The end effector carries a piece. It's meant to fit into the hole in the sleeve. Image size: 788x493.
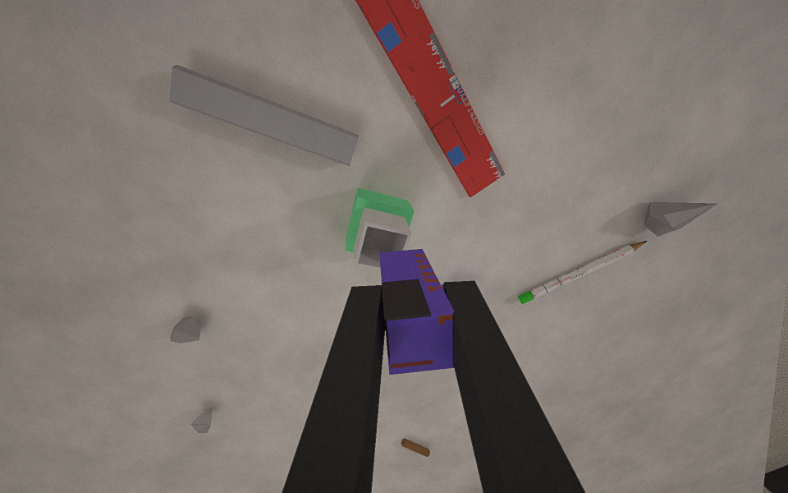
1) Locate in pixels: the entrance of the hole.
(382, 249)
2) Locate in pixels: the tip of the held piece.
(402, 270)
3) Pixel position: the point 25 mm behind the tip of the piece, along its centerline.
(407, 292)
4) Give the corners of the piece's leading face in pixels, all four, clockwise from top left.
(380, 253), (421, 249), (422, 286), (383, 289)
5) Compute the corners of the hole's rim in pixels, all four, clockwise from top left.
(367, 226), (407, 235), (396, 270), (357, 263)
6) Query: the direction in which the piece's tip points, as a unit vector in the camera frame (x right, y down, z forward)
[-0.07, -0.32, 0.94]
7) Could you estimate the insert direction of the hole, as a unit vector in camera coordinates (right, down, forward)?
[-0.12, -0.41, 0.91]
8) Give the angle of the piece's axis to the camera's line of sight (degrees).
24
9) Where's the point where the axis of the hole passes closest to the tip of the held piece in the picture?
(386, 268)
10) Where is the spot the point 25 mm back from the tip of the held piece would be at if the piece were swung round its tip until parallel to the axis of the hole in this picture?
(409, 296)
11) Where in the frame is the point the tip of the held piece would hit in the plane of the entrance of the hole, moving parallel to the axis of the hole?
(396, 250)
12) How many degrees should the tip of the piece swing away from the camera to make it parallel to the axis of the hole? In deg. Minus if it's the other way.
-6
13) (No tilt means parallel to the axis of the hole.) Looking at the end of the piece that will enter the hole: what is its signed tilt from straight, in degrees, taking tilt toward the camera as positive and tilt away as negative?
-6°
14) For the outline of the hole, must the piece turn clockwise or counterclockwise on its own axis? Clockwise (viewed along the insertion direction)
clockwise
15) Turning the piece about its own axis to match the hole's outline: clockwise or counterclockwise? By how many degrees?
19° clockwise
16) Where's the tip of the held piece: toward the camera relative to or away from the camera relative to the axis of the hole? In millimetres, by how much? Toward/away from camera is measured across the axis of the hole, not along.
3.0 mm away
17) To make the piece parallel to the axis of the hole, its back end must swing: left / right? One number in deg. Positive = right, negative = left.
+1
